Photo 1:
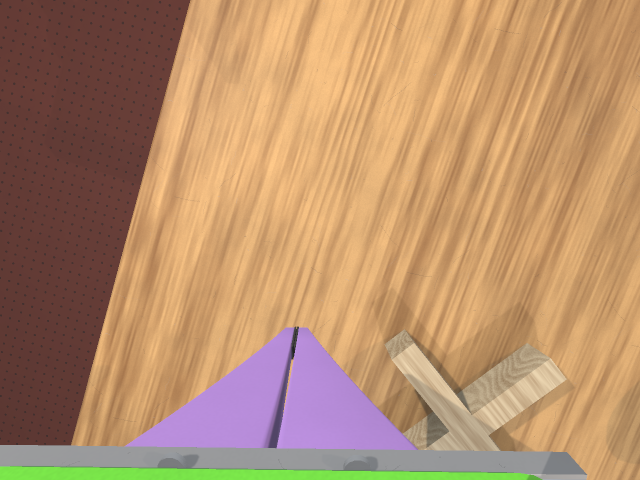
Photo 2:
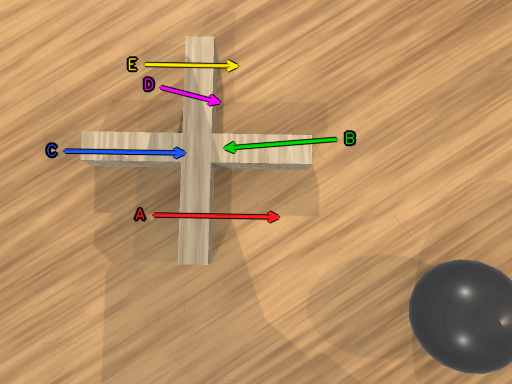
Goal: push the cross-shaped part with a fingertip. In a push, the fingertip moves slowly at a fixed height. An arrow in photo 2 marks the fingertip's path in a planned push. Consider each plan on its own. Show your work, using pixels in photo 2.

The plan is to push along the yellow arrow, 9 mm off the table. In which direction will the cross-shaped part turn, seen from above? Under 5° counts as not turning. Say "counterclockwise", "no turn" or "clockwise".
Center of mass: [199, 151]
Path: [146, 64] to [236, 66]
Looking along the push, its line passes 61 mm left of the center of mass.
Pushing on the left turns it clockwise.
Answer: clockwise

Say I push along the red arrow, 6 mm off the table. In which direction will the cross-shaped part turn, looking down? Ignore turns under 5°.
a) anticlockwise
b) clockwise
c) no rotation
Center of mass: [199, 151]
Path: [154, 214] to [277, 217]
Looking along the push, its line passes 43 mm right of the center of mass.
Pushing on the right turns it counterclockwise.
Answer: a
